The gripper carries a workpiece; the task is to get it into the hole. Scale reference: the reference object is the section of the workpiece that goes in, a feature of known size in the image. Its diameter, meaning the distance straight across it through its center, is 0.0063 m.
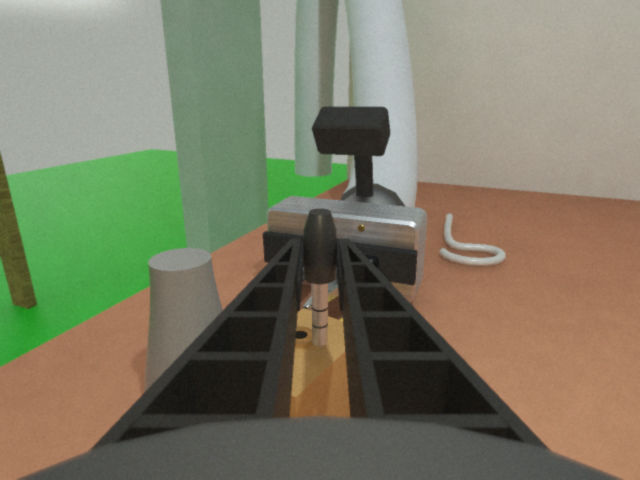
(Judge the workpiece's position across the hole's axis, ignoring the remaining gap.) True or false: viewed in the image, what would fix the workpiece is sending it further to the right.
False

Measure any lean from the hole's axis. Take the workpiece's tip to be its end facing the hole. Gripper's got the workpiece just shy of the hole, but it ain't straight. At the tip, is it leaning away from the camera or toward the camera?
Away

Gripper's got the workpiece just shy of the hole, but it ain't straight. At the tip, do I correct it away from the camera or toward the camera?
Toward

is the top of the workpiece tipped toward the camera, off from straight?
yes

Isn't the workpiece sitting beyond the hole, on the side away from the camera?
No

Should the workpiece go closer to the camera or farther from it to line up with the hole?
Farther

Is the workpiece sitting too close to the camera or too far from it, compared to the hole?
Too close
